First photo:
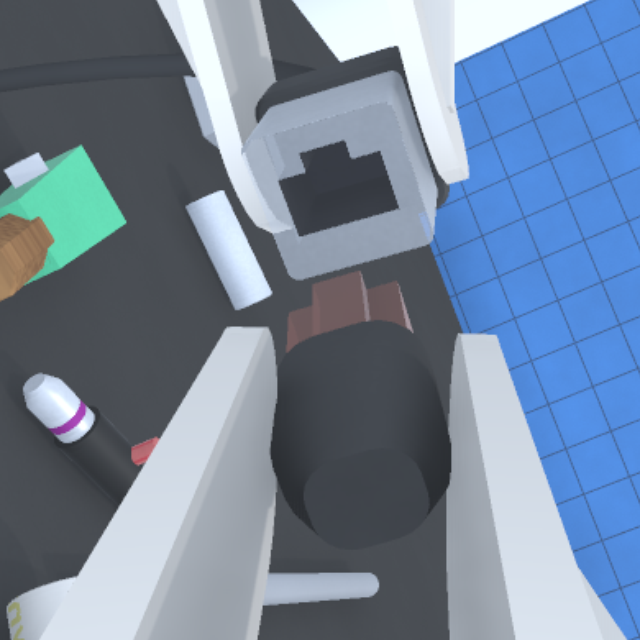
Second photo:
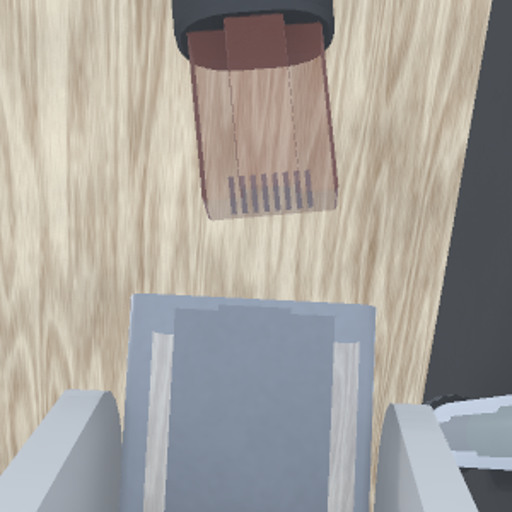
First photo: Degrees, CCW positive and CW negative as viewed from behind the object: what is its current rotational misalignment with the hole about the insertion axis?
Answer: -2°

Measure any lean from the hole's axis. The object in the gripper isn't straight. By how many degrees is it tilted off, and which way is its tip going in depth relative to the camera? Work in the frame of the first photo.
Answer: 4°, tip away from the camera

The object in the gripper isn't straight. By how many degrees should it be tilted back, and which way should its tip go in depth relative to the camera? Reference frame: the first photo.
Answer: 4°, tip toward the camera

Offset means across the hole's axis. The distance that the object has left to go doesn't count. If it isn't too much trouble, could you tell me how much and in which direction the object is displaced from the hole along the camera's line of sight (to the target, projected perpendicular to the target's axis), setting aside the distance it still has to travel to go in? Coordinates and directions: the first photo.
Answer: 9 mm away from the camera

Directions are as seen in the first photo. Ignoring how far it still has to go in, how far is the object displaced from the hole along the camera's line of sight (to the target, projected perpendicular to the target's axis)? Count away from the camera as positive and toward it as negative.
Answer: +9 mm

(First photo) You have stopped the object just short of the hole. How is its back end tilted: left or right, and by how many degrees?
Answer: Right, 7°

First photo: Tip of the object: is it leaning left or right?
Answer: Left.

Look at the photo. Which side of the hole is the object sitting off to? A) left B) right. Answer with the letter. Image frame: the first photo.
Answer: B
